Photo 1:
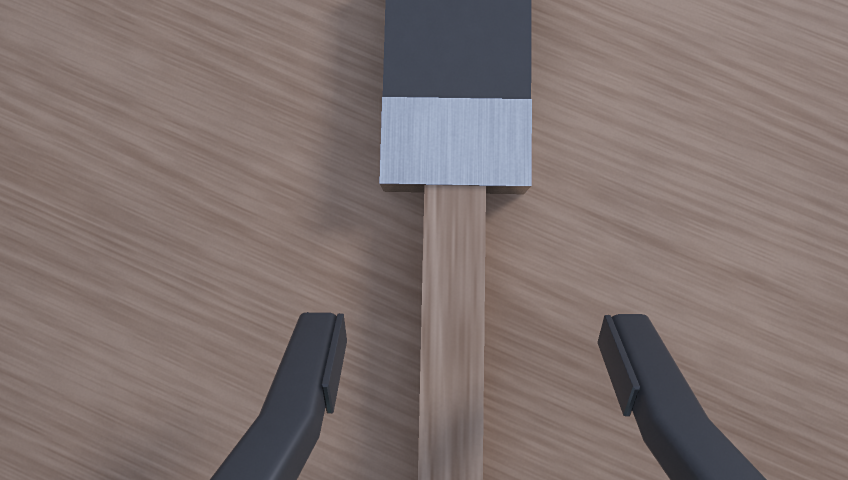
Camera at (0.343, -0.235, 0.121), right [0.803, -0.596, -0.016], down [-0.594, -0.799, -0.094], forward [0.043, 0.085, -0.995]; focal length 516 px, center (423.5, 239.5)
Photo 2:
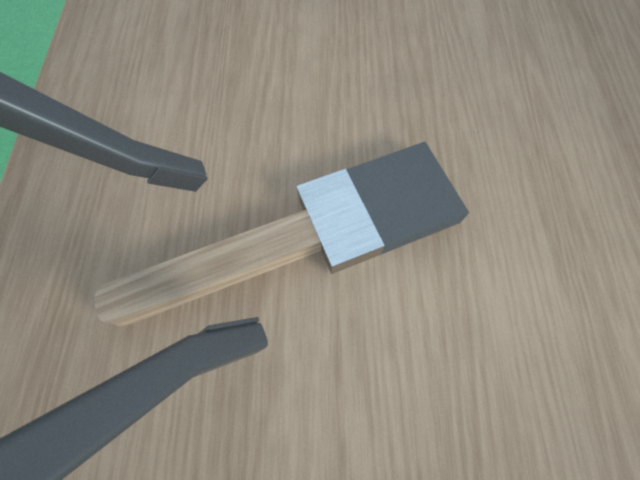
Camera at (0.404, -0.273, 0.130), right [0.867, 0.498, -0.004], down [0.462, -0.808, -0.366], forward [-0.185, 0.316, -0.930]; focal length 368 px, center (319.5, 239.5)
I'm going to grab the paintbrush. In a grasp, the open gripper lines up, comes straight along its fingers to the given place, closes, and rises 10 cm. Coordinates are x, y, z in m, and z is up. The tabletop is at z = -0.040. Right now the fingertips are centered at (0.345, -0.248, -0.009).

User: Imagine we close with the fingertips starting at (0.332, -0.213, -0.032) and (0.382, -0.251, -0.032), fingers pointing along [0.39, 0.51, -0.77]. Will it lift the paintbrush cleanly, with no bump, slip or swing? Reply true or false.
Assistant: true
